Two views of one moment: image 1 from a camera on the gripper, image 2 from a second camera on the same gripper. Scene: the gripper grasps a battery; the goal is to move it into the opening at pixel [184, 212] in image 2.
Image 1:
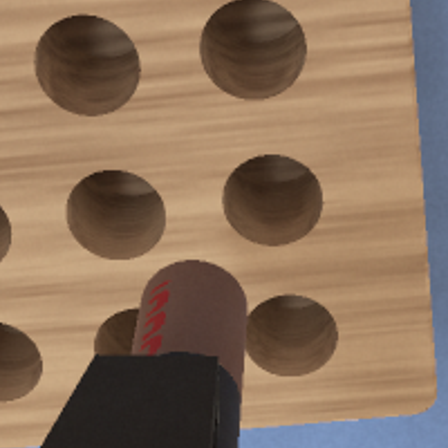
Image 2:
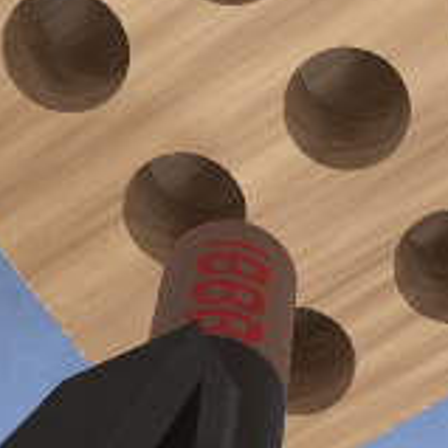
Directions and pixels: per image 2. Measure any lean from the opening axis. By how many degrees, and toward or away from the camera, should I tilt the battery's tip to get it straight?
3.0 degrees, away from the camera.

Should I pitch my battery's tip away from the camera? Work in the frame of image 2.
Yes.

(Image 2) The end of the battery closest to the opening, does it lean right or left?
It leans left.

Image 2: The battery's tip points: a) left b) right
a

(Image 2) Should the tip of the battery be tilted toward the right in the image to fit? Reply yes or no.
yes

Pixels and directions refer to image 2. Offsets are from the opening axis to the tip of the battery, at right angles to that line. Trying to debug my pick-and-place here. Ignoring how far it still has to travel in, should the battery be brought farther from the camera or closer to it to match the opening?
Farther

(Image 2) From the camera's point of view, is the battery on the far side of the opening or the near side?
The near side

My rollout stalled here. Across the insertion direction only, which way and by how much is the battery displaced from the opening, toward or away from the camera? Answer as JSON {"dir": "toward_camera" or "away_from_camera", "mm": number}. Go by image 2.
{"dir": "toward_camera", "mm": 5.0}

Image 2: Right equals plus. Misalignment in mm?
5.1 mm

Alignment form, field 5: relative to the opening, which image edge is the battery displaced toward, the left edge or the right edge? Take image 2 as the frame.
Right edge
